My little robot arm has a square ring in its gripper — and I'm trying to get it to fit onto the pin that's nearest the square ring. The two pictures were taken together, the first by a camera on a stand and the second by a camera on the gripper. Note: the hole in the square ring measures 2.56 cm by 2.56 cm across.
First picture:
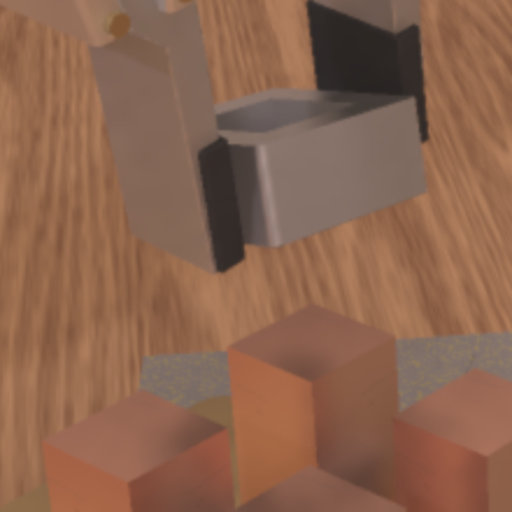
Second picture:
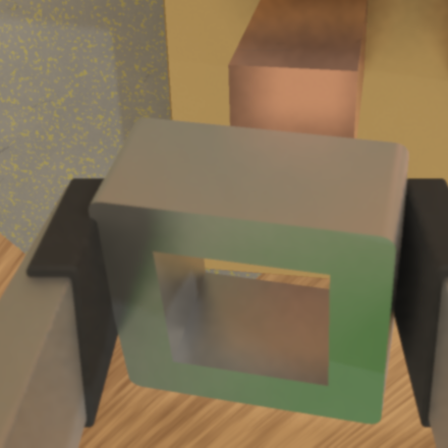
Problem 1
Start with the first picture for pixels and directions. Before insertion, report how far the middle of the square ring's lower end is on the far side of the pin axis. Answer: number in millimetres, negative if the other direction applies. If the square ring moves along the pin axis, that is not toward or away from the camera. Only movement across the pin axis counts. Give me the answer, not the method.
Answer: 4.1
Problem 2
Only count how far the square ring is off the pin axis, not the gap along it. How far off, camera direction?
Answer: 4.1 mm too far from the camera.
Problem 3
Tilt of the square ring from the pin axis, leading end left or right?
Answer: right
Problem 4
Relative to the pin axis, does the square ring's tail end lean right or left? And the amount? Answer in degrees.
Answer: left, 4.6 degrees
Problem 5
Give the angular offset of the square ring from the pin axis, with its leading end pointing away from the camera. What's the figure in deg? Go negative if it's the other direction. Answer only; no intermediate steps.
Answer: -11.5
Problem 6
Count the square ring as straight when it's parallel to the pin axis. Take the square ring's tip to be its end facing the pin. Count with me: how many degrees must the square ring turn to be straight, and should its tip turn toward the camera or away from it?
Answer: 11.5 degrees, away from the camera.
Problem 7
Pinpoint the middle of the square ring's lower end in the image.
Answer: (282, 211)
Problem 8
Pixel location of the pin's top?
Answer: (311, 341)
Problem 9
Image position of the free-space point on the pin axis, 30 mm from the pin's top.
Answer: (302, 210)
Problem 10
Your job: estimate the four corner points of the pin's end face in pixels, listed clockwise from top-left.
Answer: (226, 346), (312, 303), (395, 336), (311, 382)
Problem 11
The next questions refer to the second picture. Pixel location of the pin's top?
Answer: (291, 126)
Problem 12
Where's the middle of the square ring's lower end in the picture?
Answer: (272, 230)
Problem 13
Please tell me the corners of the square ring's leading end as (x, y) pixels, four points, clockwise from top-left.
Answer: (133, 115), (410, 142), (393, 330), (165, 297)
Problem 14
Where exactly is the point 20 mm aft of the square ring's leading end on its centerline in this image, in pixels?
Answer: (244, 321)
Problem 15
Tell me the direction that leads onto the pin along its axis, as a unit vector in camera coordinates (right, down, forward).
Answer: [0.15, -0.48, 0.86]
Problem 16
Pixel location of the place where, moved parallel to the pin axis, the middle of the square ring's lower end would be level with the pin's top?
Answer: (291, 152)
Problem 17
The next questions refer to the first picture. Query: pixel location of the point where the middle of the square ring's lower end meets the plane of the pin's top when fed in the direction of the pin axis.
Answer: (292, 333)
